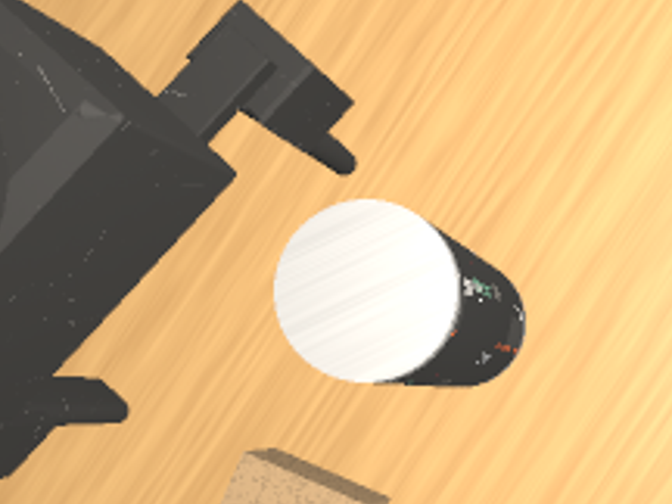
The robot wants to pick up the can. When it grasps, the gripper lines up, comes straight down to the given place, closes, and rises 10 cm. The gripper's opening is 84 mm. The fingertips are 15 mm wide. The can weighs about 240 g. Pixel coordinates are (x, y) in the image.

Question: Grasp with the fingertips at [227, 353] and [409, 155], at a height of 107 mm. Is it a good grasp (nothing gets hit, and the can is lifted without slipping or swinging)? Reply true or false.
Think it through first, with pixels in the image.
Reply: Way in: clear.
The fingers overlap it by 27 mm from their tips.
They meet a corner or a slope.
That's too steep for friction to hold.
Answer: false
